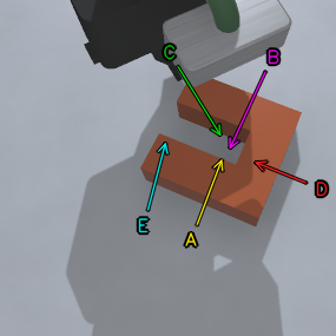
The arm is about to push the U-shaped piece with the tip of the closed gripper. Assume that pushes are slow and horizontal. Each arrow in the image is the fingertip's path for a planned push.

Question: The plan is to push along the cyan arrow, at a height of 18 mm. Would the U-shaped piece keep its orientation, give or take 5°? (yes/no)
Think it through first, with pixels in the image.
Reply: The push goes from (147, 210) to (165, 143).
In the image, it goes mostly up.
The center of mass is at (228, 148).
The push's line passes left of the center of mass.
Pushing up, left of the center of mass, turns it clockwise.
Answer: no
